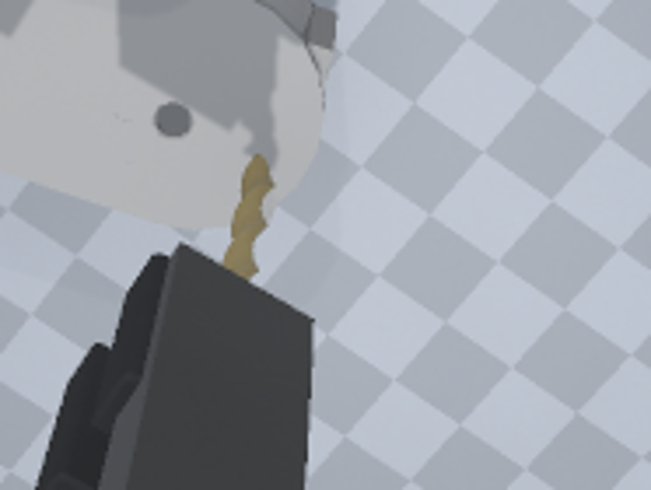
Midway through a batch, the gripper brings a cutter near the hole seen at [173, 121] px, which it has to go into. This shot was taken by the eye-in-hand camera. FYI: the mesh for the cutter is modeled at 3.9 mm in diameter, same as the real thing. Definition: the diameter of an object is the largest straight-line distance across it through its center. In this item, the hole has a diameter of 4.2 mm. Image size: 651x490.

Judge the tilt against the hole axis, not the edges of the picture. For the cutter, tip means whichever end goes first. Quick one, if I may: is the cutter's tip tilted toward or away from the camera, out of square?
Toward

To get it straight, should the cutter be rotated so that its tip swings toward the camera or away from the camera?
Away from the camera

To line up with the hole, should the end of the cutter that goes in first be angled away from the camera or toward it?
away

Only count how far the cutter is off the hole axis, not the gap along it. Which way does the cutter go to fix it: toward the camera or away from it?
Toward the camera, 2.9 mm.

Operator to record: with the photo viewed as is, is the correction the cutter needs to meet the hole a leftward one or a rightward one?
Leftward
